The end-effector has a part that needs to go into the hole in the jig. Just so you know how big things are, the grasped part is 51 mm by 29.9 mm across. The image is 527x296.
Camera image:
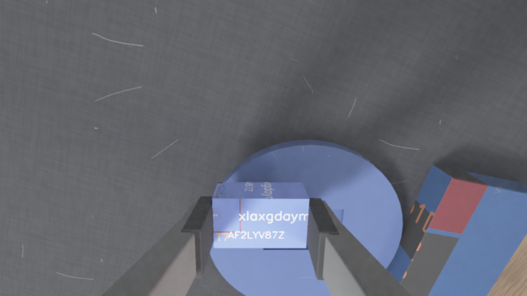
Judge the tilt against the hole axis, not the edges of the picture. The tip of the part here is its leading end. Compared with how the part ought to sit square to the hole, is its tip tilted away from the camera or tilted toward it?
Away from the camera
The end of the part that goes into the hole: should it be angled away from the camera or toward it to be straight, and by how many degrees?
Toward the camera, 4.3°
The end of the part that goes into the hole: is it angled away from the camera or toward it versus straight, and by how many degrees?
Away from the camera, 4.3°
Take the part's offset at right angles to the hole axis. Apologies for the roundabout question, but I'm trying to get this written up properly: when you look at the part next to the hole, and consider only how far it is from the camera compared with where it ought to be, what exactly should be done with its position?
Move it farther from the camera
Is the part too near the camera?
Yes
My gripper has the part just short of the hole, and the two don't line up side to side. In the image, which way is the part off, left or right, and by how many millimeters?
Left, 25.4 mm
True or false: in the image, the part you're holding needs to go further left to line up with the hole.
False
